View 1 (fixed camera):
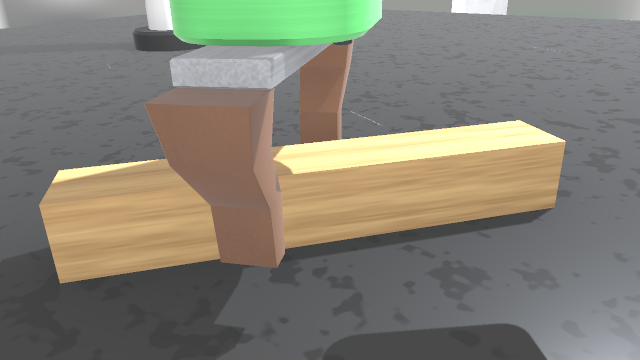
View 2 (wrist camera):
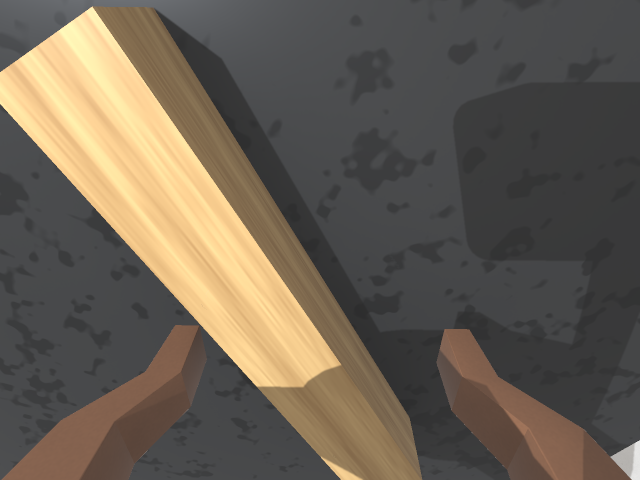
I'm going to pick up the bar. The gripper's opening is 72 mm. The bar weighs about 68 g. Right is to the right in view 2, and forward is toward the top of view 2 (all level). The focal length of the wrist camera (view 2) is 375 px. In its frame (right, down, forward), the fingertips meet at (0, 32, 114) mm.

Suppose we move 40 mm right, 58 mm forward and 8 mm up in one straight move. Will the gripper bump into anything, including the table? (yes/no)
yes

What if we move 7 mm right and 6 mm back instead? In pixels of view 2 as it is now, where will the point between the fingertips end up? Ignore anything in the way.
(344, 358)

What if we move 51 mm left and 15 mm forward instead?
(143, 306)
